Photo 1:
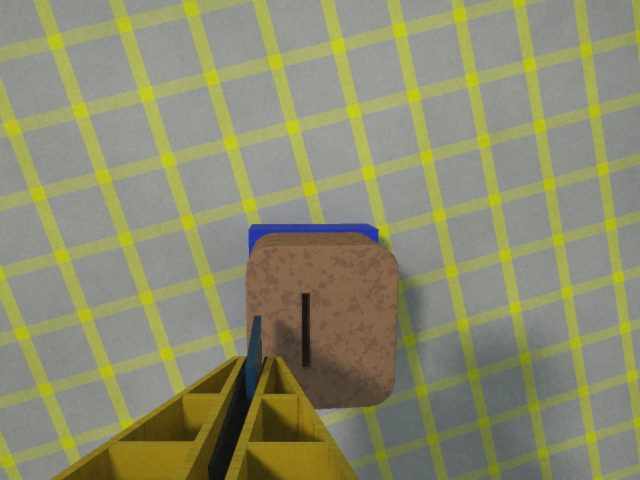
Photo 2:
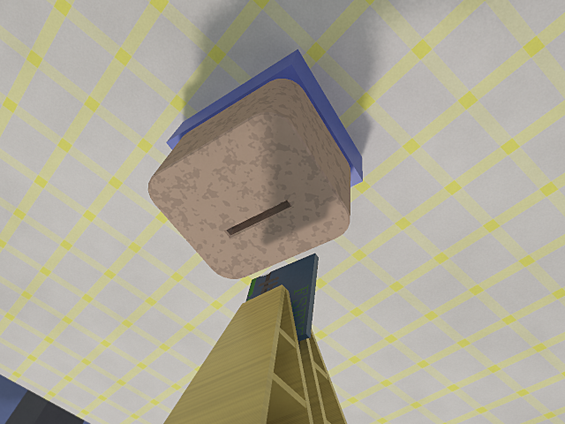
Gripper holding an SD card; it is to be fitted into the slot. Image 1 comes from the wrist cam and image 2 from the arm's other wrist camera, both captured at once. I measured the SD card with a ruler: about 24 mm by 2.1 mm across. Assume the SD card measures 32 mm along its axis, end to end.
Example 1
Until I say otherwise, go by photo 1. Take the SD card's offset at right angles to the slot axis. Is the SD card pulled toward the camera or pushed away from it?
pushed

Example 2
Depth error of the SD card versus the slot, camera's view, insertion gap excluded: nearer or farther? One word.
farther

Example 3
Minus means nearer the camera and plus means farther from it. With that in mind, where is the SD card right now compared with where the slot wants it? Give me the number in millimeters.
+2.2 mm

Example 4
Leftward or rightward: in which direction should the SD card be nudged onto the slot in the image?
Rightward
